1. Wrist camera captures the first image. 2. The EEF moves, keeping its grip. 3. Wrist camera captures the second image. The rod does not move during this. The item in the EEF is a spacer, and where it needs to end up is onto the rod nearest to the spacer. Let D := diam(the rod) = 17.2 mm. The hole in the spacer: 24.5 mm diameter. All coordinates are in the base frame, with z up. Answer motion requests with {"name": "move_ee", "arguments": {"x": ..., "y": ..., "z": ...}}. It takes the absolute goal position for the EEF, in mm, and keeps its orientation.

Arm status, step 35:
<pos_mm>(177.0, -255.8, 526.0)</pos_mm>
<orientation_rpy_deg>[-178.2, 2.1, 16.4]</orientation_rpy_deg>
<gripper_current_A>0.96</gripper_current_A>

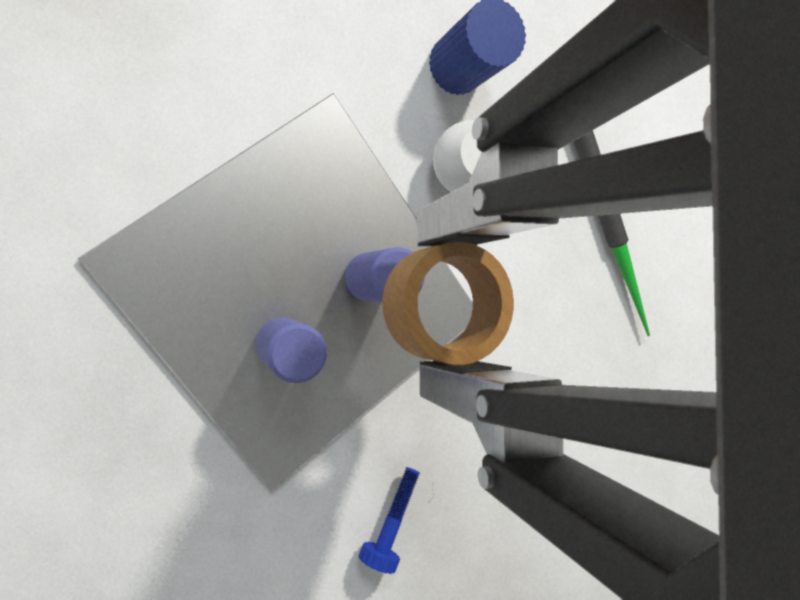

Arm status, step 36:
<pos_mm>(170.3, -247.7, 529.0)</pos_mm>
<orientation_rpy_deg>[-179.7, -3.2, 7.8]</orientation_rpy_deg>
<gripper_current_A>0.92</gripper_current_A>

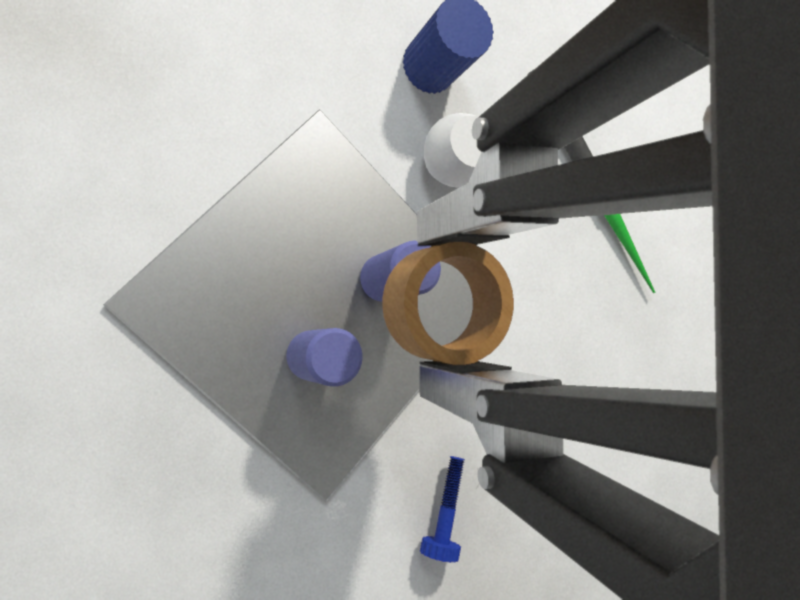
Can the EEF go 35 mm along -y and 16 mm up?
{"name": "move_ee", "arguments": {"x": 170.3, "y": -282.7, "z": 545.0}}
